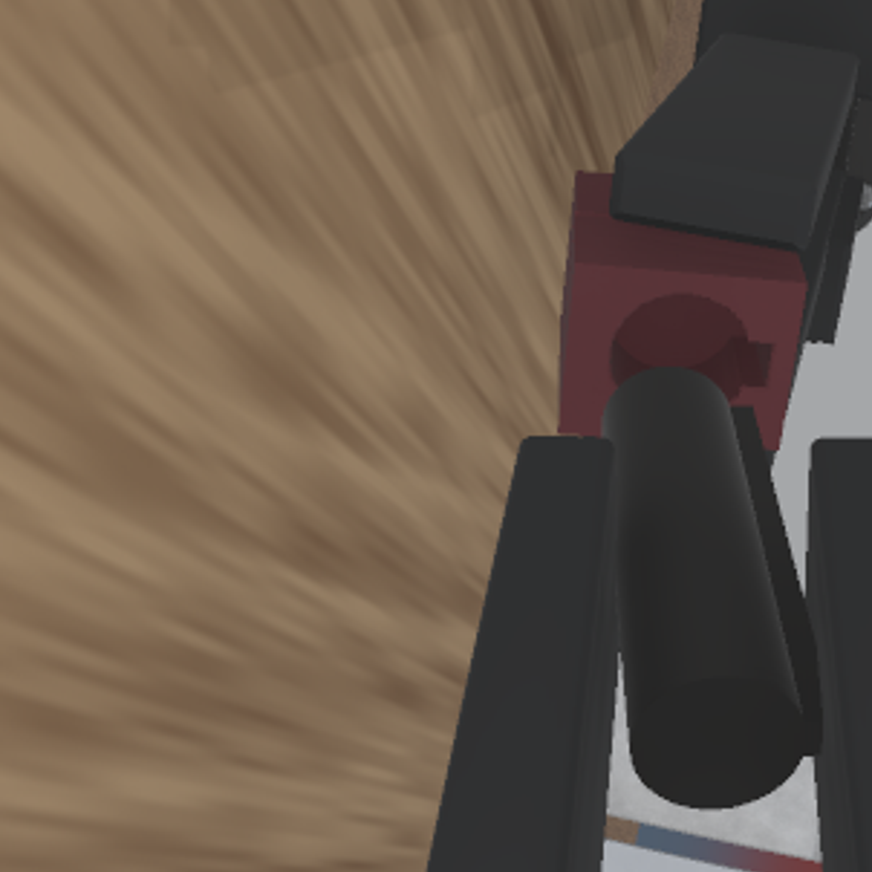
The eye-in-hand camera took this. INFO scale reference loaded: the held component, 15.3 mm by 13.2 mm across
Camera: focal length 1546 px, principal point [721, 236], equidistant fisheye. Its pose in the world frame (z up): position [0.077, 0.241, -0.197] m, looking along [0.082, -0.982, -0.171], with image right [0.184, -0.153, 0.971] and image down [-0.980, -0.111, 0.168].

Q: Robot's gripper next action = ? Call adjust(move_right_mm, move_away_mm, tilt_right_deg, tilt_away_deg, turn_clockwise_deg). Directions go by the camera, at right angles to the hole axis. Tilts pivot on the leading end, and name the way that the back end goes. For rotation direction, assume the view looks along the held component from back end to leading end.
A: adjust(2.2, -2.0, -1, 0, 7)
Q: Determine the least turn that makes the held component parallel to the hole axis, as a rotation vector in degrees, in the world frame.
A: [-1, -1, 0]
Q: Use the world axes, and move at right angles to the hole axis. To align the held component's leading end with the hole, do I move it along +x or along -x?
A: +x
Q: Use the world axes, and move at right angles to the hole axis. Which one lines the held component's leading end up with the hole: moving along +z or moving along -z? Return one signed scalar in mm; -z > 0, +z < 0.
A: -1.7
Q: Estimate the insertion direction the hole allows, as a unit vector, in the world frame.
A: [0.43, -0.85, -0.30]
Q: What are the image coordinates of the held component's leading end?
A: [666, 424]
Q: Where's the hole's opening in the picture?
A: [680, 360]
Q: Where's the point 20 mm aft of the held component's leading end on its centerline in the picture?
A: [683, 531]
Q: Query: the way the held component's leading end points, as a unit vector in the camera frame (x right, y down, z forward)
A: [-0.11, -0.38, 0.92]
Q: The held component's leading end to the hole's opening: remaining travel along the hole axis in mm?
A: 10.0 mm
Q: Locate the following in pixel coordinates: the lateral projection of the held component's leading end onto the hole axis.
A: [686, 404]
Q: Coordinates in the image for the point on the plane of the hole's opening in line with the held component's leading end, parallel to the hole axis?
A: [661, 379]
